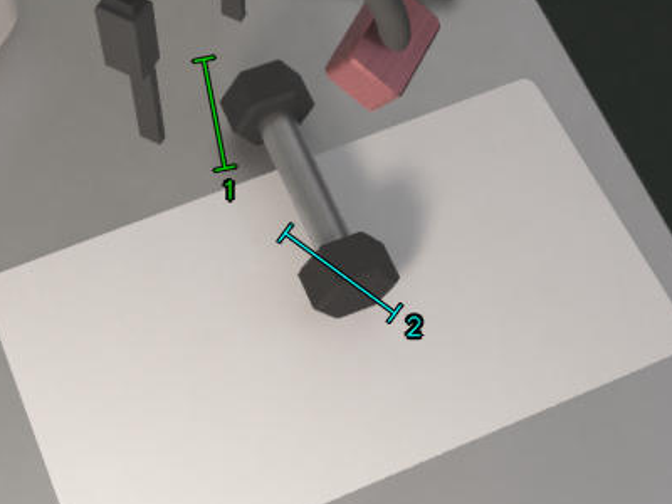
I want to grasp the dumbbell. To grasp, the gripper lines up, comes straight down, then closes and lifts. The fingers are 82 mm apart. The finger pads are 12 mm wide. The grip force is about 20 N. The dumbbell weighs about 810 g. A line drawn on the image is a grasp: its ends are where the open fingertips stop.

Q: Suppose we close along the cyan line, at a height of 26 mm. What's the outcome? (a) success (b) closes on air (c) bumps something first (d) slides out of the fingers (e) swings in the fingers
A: e
